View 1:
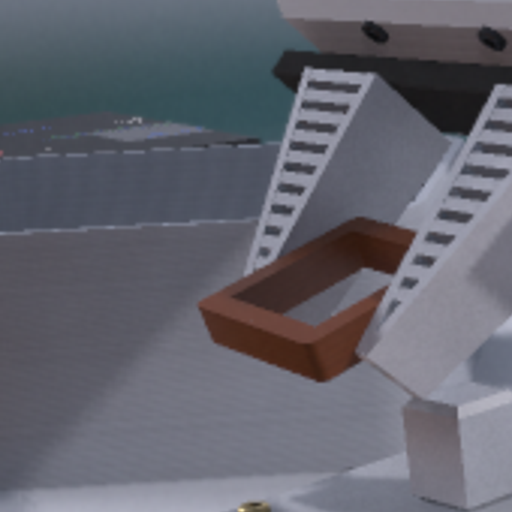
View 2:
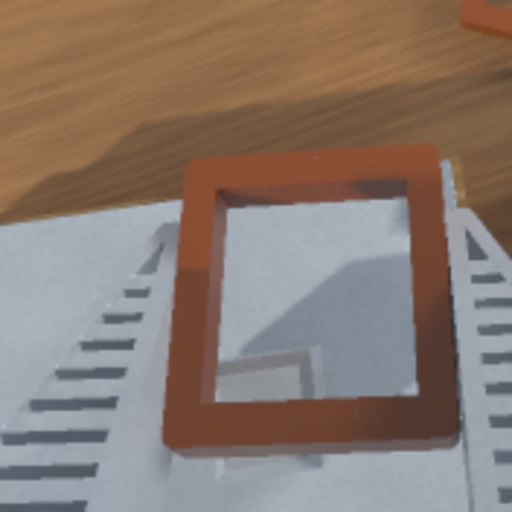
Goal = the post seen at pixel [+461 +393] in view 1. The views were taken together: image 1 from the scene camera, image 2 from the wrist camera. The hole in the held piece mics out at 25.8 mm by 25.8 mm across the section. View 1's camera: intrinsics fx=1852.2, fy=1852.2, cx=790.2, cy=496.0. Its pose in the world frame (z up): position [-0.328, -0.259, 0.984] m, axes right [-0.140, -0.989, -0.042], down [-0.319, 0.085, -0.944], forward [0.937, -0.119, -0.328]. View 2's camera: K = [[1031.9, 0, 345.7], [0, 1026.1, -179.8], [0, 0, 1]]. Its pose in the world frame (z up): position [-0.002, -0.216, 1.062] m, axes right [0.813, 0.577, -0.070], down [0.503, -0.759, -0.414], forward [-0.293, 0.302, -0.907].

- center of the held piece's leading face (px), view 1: (348, 314)
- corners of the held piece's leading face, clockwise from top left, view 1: (209, 342), (370, 252), (489, 286), (323, 385)
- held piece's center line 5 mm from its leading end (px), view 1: (338, 288)
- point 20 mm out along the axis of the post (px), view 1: (449, 280)
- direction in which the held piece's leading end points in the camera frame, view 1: [0.20, 0.82, 0.54]
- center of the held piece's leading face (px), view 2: (318, 301)
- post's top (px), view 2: (262, 416)
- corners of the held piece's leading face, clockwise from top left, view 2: (198, 178), (441, 163), (462, 449), (174, 460)
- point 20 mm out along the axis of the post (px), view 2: (238, 435)
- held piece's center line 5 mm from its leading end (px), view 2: (312, 289)
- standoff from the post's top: 15.6 mm
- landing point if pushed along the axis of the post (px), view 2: (328, 300)
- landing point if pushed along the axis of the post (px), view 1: (359, 402)
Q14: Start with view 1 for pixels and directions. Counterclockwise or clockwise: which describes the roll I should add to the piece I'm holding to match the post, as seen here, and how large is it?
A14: Counterclockwise, 5°.
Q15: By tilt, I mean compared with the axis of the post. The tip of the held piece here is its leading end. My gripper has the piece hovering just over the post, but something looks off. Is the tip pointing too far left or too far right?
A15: Too far right.
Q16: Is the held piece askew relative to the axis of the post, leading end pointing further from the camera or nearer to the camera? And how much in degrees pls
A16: further, 12 degrees
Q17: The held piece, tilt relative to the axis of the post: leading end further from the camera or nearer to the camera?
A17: further
